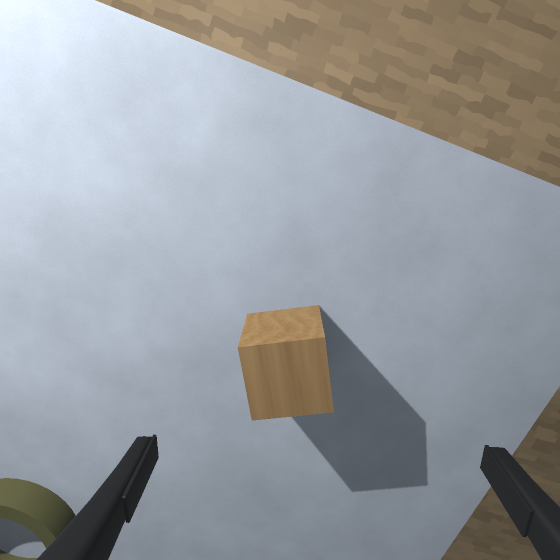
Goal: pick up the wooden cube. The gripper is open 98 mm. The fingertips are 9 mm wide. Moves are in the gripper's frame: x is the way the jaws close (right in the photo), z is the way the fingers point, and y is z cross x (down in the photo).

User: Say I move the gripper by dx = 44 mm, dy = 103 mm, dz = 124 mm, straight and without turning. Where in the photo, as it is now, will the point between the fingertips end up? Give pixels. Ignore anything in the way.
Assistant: [362, 443]

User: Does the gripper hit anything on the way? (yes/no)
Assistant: no

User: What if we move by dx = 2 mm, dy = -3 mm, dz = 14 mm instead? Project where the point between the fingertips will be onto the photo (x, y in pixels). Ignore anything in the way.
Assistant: [323, 414]

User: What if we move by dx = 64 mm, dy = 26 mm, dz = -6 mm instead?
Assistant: [526, 541]
